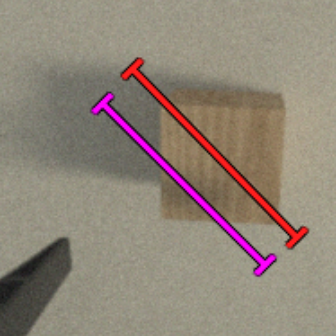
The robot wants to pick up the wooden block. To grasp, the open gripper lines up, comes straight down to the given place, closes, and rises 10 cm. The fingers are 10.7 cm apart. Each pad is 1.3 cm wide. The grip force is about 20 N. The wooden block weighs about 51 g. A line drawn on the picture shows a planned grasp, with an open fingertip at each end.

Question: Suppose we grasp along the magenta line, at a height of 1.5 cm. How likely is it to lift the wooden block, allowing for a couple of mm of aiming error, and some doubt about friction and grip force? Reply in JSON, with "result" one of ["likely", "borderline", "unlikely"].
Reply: {"result": "unlikely"}
